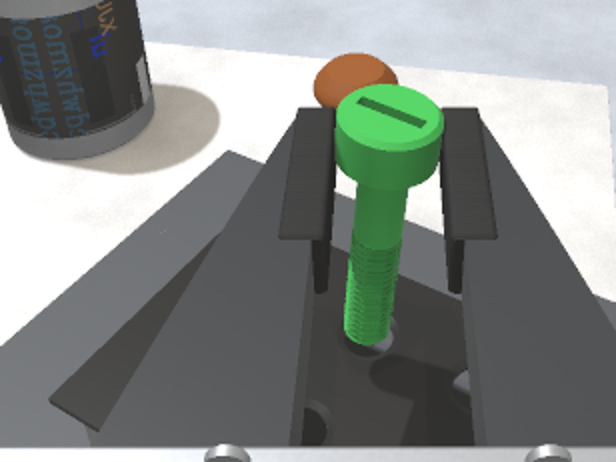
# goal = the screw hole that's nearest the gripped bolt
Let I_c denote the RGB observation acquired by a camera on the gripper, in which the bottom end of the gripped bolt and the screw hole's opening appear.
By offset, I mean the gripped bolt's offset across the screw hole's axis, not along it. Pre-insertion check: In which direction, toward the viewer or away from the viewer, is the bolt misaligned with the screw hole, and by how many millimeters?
Toward the viewer, 8.1 mm
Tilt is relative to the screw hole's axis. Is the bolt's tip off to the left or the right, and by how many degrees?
The left, 5°
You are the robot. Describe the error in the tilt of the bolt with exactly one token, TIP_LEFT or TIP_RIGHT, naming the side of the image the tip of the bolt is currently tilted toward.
TIP_LEFT
